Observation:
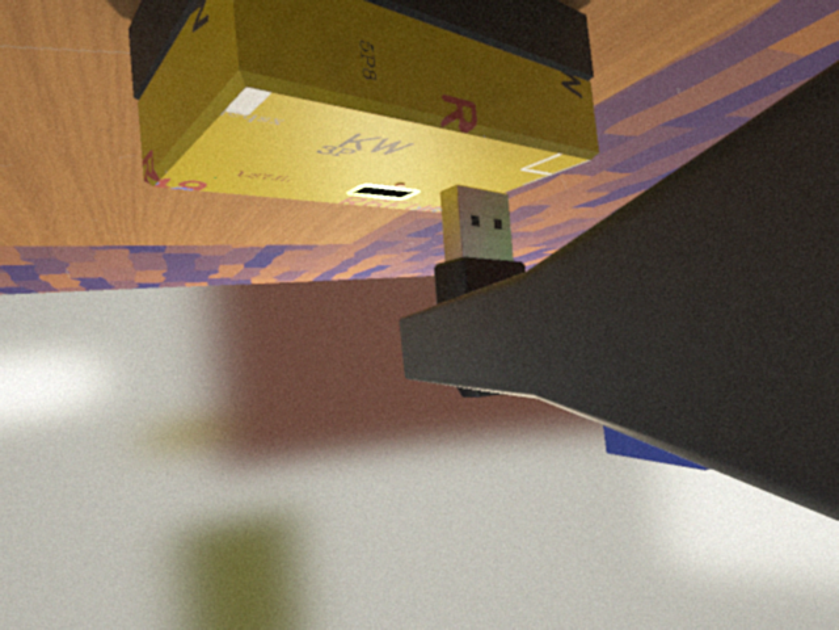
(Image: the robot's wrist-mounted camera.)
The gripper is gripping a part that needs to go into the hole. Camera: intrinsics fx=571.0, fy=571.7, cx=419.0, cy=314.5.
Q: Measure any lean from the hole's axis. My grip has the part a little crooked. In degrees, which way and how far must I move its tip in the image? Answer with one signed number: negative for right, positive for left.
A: 2°
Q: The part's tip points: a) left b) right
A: b
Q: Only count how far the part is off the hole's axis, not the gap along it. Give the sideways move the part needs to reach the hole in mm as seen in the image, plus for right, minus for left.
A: -16.6 mm
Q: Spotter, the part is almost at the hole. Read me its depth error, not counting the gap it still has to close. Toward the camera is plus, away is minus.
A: +19.4 mm
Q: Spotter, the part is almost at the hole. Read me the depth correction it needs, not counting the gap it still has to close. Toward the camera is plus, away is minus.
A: -19.4 mm
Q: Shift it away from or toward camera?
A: Away
